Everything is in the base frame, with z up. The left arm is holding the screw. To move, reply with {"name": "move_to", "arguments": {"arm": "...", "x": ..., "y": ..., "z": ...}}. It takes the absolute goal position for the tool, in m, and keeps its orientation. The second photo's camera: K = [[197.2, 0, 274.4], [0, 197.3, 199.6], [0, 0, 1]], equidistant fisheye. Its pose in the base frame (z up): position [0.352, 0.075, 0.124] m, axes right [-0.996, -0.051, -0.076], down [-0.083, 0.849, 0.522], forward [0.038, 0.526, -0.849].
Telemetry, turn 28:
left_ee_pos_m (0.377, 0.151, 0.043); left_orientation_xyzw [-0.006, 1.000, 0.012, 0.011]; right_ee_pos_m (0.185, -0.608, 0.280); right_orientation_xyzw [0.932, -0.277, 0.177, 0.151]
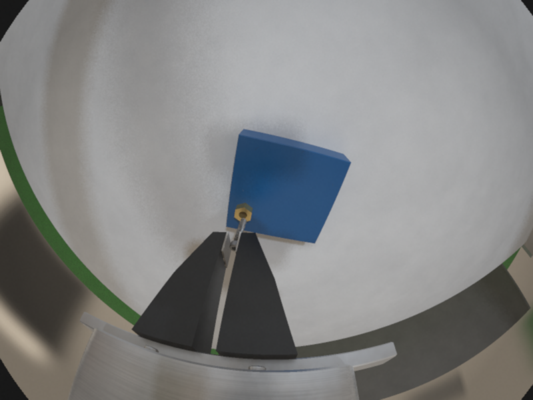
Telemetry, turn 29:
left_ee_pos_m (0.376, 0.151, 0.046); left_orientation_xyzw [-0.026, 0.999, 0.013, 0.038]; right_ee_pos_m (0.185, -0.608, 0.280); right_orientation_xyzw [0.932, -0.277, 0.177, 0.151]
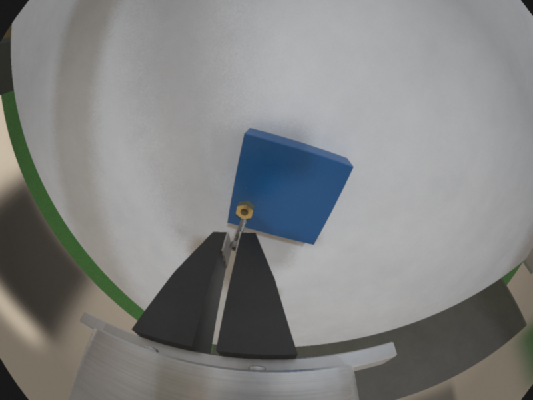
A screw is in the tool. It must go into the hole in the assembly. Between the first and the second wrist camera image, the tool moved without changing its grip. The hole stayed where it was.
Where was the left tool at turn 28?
(0.377, 0.151, 0.043)
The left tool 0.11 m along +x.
{"name": "move_to", "arguments": {"arm": "left", "x": 0.486, "y": 0.151, "z": 0.046}}
